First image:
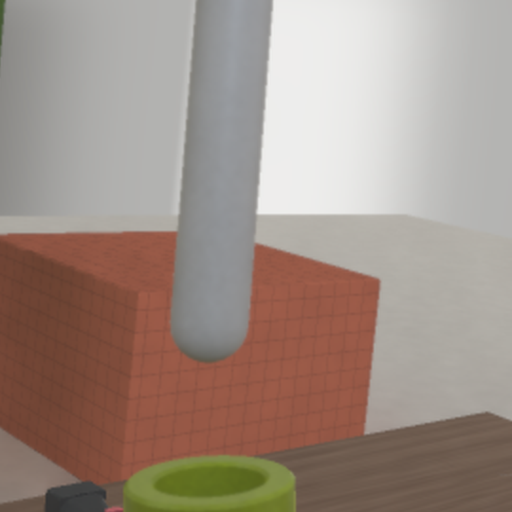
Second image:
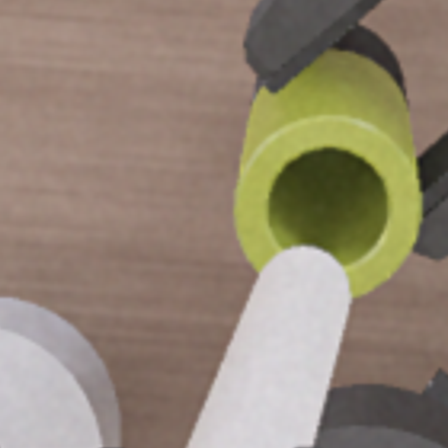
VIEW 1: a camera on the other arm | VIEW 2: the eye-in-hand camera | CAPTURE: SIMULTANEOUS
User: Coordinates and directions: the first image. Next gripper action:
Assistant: Swing the held sample tube's back end 5° left and 3° toward the camera, pivoting on its tip. Move the held sample tube 3.2 mm toward the camera. Then slide it straight in.
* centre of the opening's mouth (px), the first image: [210, 478]
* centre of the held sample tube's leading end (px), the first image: [206, 361]
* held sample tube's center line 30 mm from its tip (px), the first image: [228, 76]
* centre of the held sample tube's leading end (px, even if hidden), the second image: [307, 281]
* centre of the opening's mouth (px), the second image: [328, 209]
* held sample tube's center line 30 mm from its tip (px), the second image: [258, 425]
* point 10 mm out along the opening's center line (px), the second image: [327, 245]
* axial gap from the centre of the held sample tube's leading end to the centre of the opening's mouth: 11.3 mm
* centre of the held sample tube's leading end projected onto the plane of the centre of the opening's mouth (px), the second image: [309, 239]
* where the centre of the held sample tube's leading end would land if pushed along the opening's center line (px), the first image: [206, 469]
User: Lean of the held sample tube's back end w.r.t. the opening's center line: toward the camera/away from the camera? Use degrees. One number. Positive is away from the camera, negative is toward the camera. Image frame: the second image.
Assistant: 0
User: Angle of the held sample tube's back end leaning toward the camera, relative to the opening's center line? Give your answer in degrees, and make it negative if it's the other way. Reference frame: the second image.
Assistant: 0
